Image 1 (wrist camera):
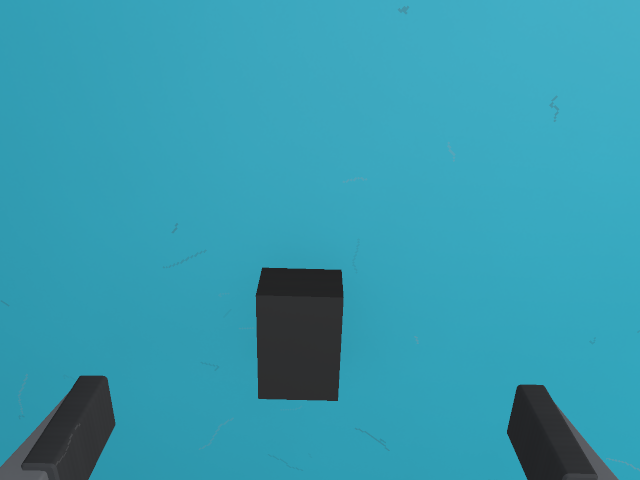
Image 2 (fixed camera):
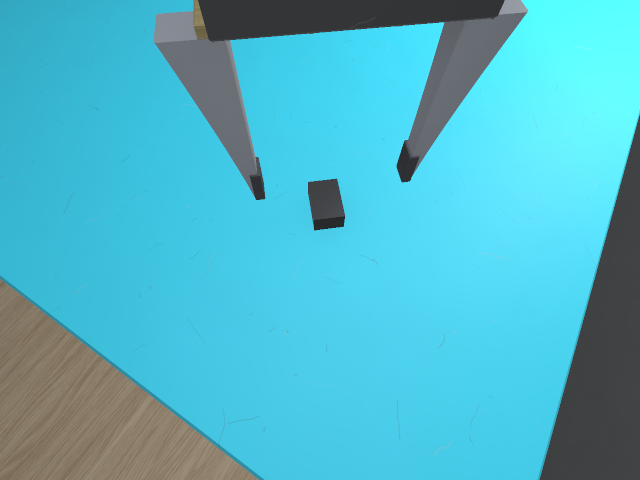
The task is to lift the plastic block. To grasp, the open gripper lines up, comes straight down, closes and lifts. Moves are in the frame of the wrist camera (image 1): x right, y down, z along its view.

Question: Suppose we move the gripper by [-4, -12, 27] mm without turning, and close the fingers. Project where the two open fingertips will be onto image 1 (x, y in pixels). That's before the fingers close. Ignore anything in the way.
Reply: [137, 329] and [464, 336]

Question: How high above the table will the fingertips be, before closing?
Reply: 7 mm

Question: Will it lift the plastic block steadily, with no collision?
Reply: Yes.

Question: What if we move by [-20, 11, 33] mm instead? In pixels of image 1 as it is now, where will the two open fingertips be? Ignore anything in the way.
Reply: [91, 403] and [406, 409]
